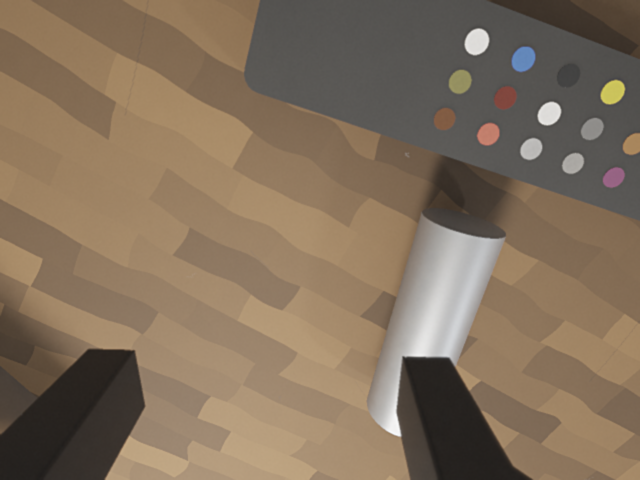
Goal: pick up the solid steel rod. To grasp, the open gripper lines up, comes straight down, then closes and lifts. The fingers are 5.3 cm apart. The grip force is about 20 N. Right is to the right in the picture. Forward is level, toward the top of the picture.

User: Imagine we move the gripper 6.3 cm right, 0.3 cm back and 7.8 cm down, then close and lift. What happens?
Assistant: It swings in the fingers, since they grip too far from its center of mass.
